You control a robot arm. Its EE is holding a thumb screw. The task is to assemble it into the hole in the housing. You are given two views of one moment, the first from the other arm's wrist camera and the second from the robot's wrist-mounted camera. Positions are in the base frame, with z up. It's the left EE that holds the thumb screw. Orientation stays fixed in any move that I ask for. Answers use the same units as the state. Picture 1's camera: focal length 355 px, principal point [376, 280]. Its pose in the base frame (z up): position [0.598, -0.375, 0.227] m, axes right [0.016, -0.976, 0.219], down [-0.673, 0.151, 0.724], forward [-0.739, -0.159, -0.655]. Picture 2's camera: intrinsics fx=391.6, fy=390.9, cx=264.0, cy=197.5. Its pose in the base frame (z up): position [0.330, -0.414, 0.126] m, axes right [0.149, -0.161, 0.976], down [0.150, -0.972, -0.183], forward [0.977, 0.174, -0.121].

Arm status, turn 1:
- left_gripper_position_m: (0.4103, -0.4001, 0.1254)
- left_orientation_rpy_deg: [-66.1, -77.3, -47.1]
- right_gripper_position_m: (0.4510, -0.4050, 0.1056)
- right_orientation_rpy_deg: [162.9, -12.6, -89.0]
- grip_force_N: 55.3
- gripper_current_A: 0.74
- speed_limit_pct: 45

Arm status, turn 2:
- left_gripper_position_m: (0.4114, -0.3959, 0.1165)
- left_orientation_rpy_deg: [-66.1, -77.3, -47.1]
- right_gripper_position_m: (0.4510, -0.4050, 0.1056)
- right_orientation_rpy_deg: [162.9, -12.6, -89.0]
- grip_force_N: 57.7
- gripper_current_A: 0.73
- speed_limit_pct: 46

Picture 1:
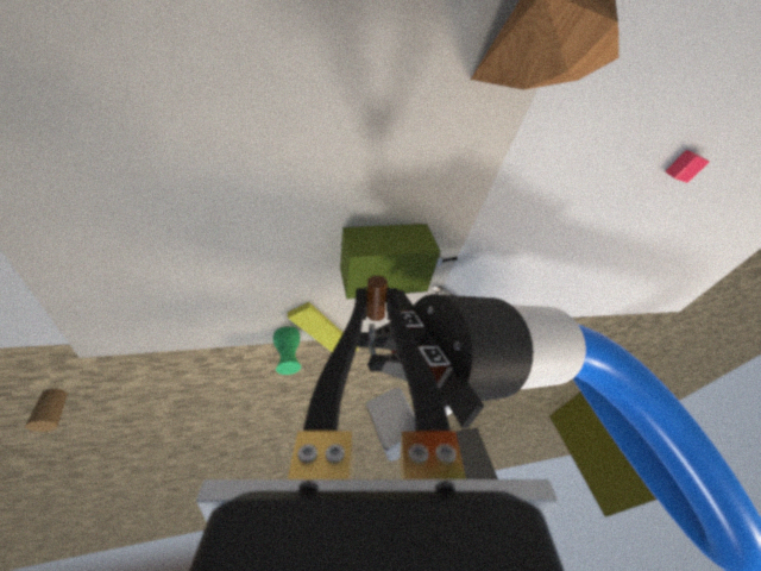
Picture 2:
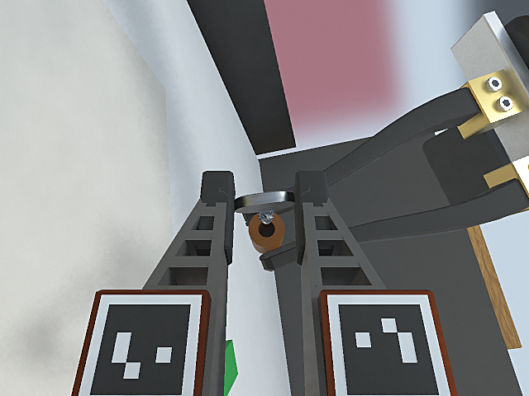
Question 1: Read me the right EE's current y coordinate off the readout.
-0.4050
